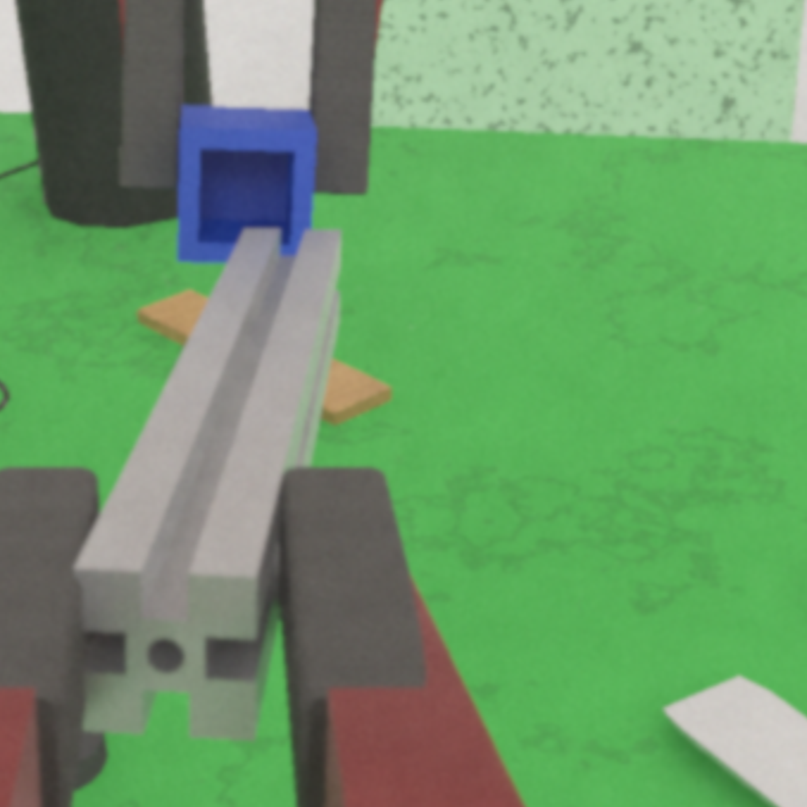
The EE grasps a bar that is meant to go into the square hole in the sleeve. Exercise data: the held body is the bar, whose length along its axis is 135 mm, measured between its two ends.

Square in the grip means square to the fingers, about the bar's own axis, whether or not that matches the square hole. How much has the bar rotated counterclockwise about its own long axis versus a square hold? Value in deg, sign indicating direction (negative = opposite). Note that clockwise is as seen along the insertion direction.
0

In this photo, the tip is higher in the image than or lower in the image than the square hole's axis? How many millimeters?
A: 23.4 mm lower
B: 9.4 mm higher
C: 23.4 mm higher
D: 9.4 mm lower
D

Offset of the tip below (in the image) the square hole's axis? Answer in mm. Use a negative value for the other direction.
+9.4

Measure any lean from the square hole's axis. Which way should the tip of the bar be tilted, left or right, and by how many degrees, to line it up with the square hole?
Left, 7 degrees

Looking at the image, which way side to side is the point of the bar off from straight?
Right

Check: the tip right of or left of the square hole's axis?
Right

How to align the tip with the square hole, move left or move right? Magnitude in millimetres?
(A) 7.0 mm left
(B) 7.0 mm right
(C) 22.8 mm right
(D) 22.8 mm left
A
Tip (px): (292,276)
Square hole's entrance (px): (245,197)
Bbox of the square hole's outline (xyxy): [197, 148, 295, 245]
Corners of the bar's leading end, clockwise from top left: (244,227), (341,230), (338,325), (244,322)
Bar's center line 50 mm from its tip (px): (262,366)
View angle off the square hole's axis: 11°

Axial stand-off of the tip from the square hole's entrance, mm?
Can't tell exactly when looking along the axis: about 1 to 30 mm. A side view would settle it.
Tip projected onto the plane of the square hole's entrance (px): (287,254)
